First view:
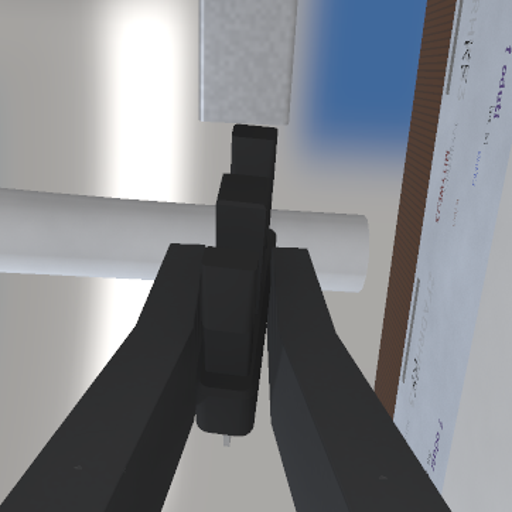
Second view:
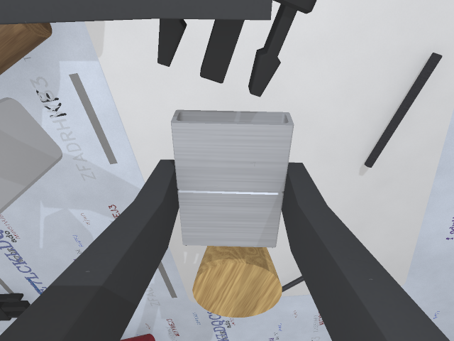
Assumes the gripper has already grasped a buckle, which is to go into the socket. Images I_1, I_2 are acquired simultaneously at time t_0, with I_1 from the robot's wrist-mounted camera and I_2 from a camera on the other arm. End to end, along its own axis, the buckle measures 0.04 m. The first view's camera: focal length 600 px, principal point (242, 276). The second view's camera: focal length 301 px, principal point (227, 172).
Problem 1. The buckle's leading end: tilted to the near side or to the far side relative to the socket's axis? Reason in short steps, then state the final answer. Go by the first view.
Leading end at (244, 188)
30 mm back along its center line: (239, 313)
If it were straight, that would be at (237, 351)
The difference has a component of 30.6 px to the far side
At about 3.21 px/mm, that's 30.6 / 3.21 = 9.5 mm
Its back end leans asin(9.5 / 30) = 18° that way, so its leading end points to the near side
Answer: Near side
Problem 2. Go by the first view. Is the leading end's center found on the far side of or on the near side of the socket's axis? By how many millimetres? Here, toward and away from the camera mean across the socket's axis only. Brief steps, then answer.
The first view: leading end at (244, 188), socket at (249, 86)
The second view: leading end at (211, 76), socket at (232, 117)
Let g be the gap along the axis, d the offset away from the first view's camera, and s the offset to the right in the first view
s ≈ -0.3 mm
In the first view it looks 14.4 mm out along the axis: 0.98 g - 0.21 d = 14.4
In the second view it looks -6.9 mm across the axis (right is positive): 1.0 d + 0.03 s = -6.9
Solving: g = 13.2 mm, d = -6.9 mm
Answer: Near side, 6.9 mm
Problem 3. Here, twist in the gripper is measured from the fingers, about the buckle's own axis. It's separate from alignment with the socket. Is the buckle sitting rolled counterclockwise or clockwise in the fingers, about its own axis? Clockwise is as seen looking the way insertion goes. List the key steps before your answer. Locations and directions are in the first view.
Across its leading end, its midline runs from (219, 185) to (268, 190)
Square in the fingers, that would run from (219, 187) to (269, 189)
So it's rolled about 6° counterclockwise
Answer: Counterclockwise
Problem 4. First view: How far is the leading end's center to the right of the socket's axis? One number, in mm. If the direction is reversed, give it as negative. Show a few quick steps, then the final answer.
Leading end at (244, 188), socket at (249, 86)
Gap along the axis ≈ 13.2 mm
Pushed straight in, it lands at (247, 97)
Its miss has a component of 1.8 px left
Scale that way ≈ 7.02 px/mm
Offset = 1.8 / 7.02 = 0.3 mm
Answer: -0.3
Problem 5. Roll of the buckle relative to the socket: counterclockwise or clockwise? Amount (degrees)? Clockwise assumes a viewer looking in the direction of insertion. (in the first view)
Counterclockwise, 4°
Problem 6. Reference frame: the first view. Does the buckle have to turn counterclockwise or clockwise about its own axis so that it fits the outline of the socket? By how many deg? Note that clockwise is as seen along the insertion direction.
Clockwise, 4°
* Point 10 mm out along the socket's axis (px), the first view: (247, 152)
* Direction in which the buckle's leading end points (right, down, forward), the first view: [0.03, -0.67, -0.75]
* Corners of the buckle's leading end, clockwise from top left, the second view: (160, 56), (258, 88), (260, 97), (157, 63)
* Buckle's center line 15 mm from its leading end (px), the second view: (227, 26)
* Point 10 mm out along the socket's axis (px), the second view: (233, 87)
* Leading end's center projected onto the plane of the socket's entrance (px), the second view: (211, 116)
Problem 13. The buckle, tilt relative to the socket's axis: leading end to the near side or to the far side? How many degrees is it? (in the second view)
Far side, 1°
